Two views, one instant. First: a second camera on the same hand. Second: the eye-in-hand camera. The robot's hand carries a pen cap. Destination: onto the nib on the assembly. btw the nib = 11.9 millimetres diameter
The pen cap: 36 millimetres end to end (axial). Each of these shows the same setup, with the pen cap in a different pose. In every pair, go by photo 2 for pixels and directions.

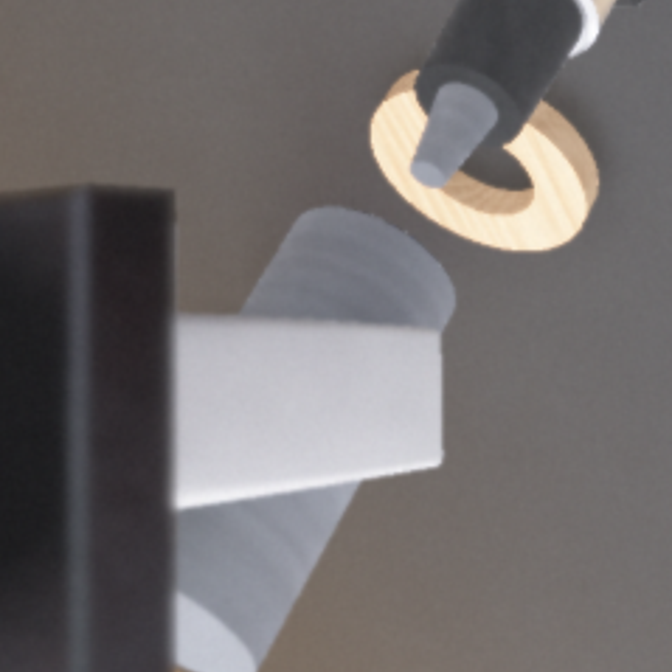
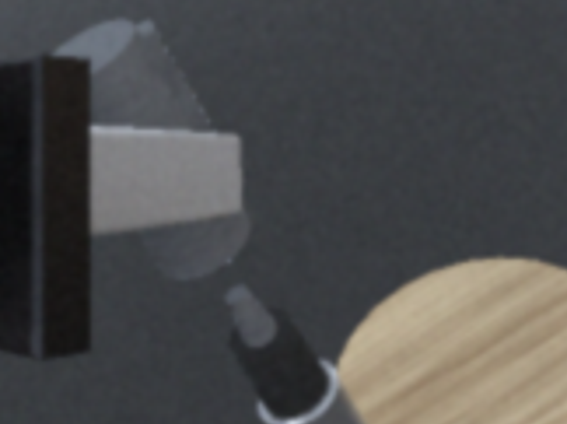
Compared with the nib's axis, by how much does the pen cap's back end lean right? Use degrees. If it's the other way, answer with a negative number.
0

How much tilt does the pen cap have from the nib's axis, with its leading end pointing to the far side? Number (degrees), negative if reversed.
0

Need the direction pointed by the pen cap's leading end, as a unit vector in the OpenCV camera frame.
[0.49, 0.79, 0.37]

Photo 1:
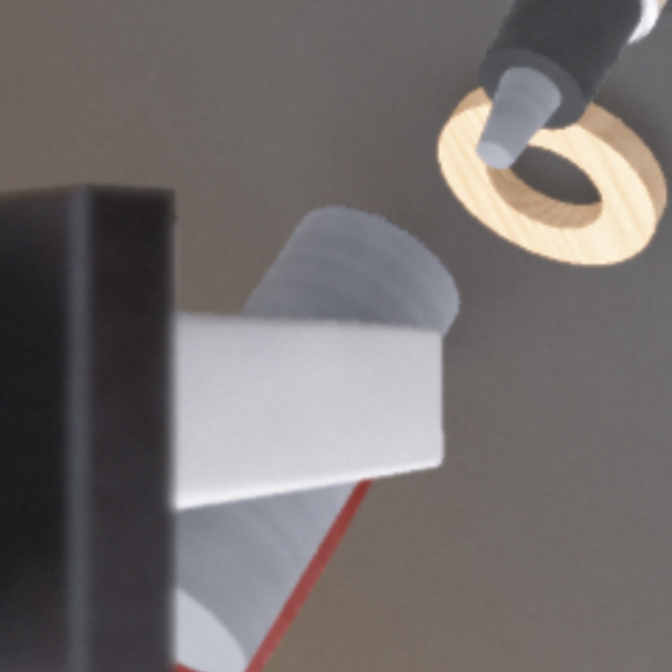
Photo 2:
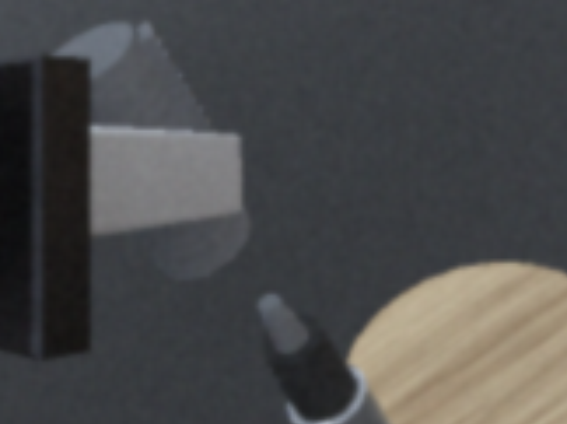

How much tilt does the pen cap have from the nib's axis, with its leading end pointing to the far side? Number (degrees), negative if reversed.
2

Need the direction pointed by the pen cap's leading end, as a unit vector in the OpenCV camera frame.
[0.49, 0.77, 0.40]

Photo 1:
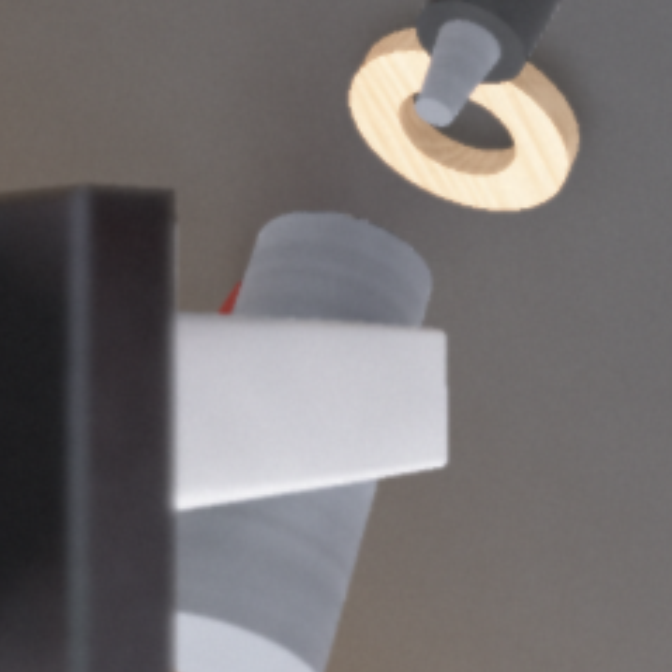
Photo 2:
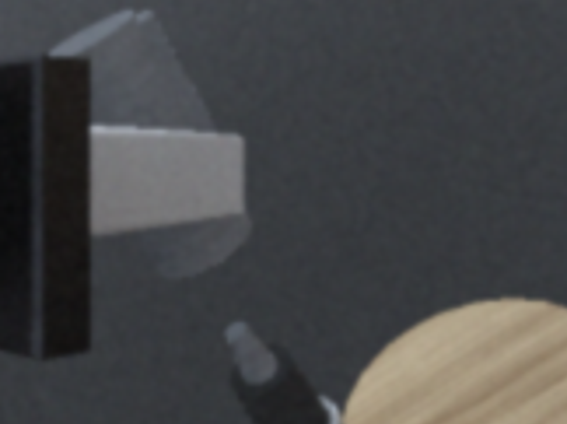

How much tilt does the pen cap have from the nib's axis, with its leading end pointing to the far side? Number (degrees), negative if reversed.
-9

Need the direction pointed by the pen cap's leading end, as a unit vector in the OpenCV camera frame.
[0.49, 0.86, 0.18]
